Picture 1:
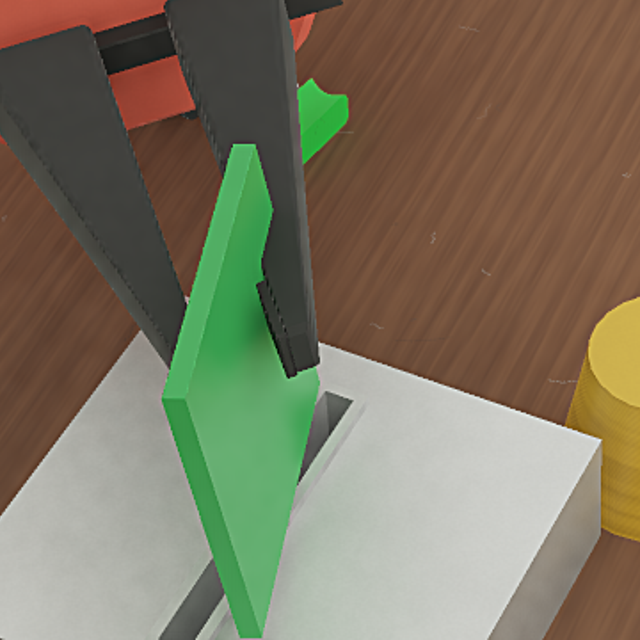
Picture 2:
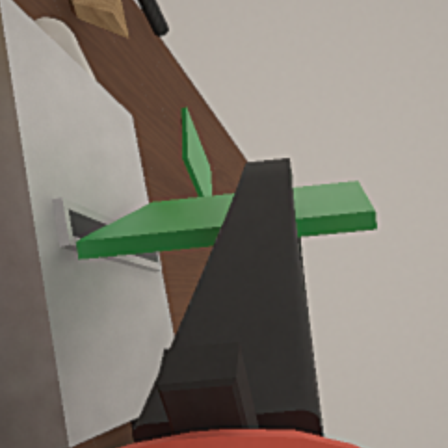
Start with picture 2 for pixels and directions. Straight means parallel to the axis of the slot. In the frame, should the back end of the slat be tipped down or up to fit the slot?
up
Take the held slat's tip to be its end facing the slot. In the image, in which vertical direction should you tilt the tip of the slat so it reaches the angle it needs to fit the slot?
Down
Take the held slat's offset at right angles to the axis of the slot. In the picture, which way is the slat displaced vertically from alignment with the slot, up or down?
Up
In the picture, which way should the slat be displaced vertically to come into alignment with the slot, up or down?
Down
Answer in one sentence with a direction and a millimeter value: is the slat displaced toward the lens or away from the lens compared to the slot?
It is displaced 2 mm toward the lens.
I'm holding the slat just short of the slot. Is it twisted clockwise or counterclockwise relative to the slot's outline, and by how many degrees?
Counterclockwise, 19 degrees.
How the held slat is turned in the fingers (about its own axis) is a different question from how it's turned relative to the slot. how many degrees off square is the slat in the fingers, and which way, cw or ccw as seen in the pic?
25° cw
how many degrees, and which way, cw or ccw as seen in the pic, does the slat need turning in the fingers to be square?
25° ccw
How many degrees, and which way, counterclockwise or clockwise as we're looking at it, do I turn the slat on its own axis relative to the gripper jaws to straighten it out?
25 degrees counterclockwise
